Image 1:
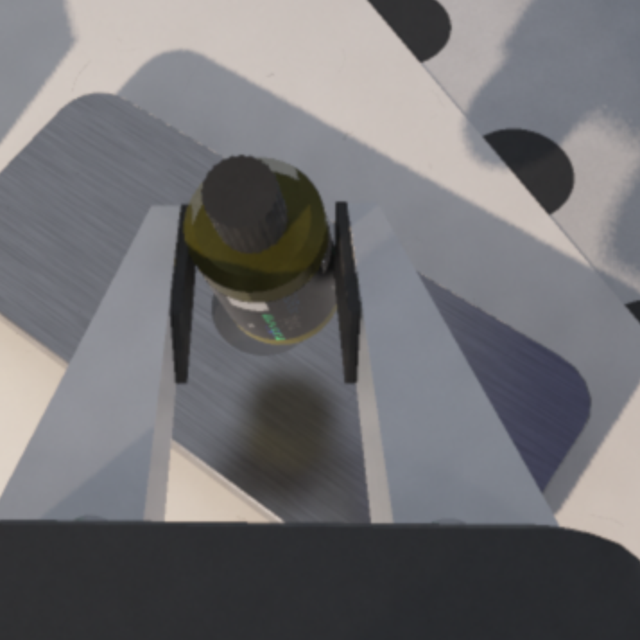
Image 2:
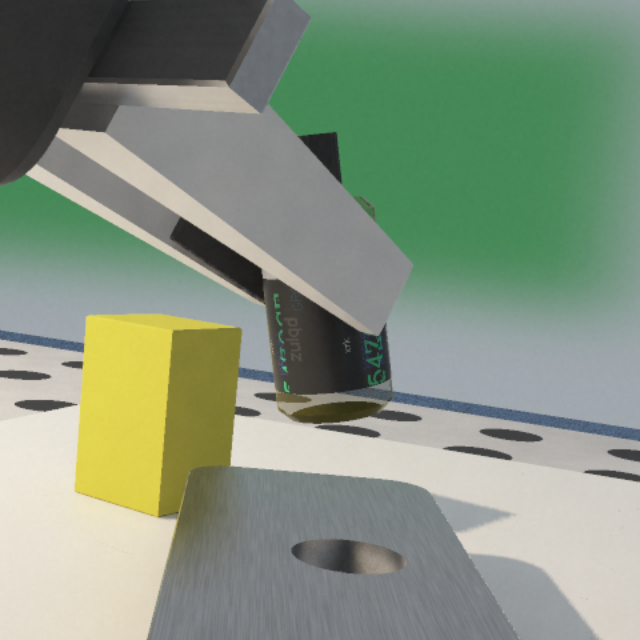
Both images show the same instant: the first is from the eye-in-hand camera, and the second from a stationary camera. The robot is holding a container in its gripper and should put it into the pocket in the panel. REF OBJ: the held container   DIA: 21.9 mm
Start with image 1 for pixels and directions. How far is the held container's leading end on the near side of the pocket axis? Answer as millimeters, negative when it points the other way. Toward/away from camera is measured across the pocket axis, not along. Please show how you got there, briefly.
Image 1: bottom at (283, 289), pocket at (264, 306)
Image 2: bottom at (336, 412), pocket at (348, 555)
Let g be the gap along the axis, d the offset away from image 1's camera, and s the offset to the right in image 1
s ≈ 4.1 mm
In image 1 it looks 2.7 mm out along the axis: 0.43 g + 0.9 d - 0.02 s = 2.7
In image 2 it looks 26.5 mm out along the axis: 0.96 g + 0.2 d - 0.19 s = 26.5
Solving: g = 30.8 mm, d = -11.6 mm
=> 11.6
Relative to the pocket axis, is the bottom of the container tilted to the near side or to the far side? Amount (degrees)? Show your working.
If it were straight, the container would be seen about 27° from end-on
It's seen about 17° from end-on
Its back end leans 27 - 17 = 10° to the near side, so its bottom points to the far side
=> Far side, 10°
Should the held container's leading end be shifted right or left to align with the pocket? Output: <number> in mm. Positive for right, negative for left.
-4.1
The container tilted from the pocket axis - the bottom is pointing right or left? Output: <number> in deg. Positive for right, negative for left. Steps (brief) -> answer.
Bottom at (283, 289)
50 mm back along its center line: (240, 194)
If it were straight, that would be at (272, 134)
The difference has a component of 37.1 px left
At about 7.01 px/mm, that's 37.1 / 7.01 = 5.3 mm
Its back end leans asin(5.3 / 50) = 6° that way, so its bottom points right
=> 6
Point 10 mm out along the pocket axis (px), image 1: (262, 285)
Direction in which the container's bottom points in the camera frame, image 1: [0.22, 0.30, 0.93]
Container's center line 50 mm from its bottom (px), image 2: (307, 144)
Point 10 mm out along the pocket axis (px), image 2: (353, 507)
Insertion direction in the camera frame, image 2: [-0.09, 0.99, 0.14]
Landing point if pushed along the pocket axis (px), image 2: (320, 569)
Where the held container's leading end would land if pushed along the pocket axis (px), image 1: (288, 354)
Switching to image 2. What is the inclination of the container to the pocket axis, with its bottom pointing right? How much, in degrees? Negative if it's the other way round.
12
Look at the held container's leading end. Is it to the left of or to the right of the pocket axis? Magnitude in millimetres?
Left, 5.2 mm
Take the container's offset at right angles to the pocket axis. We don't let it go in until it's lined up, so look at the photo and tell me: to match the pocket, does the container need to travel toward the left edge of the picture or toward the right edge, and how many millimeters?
Toward the right edge, 5.2 mm
